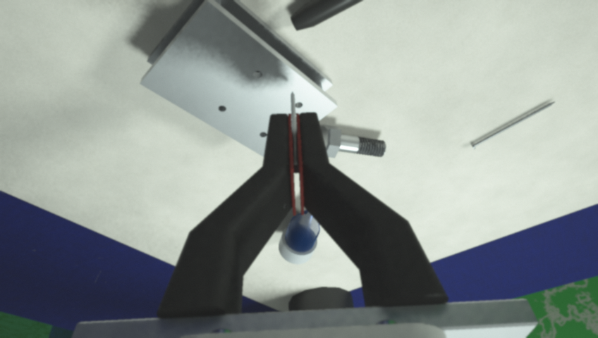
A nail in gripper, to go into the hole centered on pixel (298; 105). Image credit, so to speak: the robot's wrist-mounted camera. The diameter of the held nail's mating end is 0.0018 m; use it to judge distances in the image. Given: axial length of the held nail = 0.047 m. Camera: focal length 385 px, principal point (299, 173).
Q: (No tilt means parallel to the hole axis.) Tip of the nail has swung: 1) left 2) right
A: 2
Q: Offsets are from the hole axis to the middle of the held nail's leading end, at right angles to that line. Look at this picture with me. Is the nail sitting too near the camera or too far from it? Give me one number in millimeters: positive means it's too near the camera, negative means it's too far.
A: +11.6 mm
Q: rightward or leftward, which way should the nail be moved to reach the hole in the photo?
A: rightward
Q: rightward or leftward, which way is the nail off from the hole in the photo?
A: leftward
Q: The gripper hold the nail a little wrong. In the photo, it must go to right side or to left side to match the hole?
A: Right side
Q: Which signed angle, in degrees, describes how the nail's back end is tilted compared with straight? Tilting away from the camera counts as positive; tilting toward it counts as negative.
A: -5.6°
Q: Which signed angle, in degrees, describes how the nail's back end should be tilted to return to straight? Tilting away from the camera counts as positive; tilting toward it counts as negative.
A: +5.6°
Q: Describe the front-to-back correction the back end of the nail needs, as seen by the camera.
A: Leaning away from the camera
